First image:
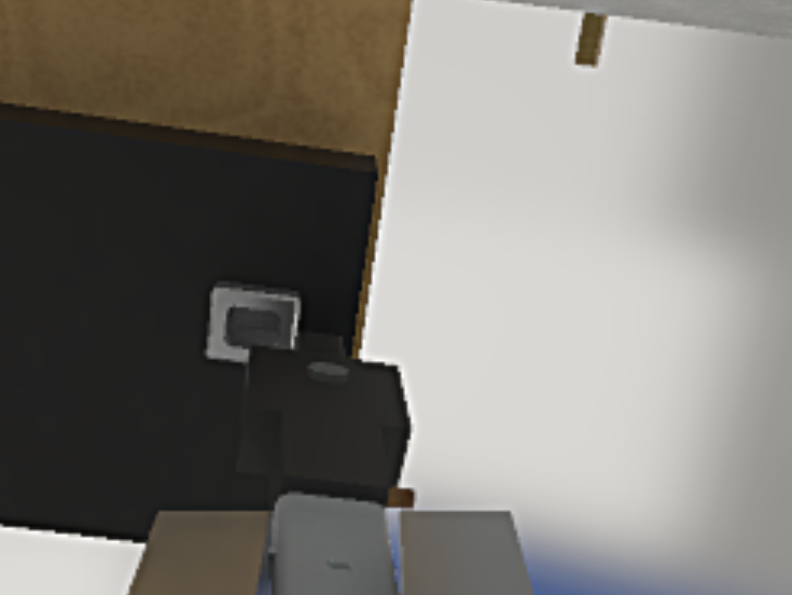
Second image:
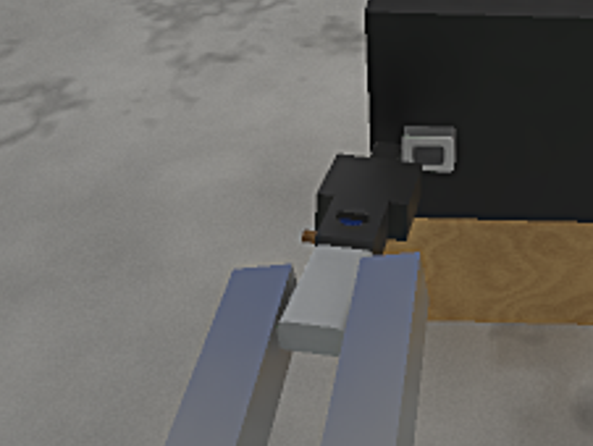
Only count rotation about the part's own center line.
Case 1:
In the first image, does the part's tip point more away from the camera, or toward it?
away

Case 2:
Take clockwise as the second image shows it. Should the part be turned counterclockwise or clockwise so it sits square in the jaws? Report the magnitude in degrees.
counterclockwise, 11 deg
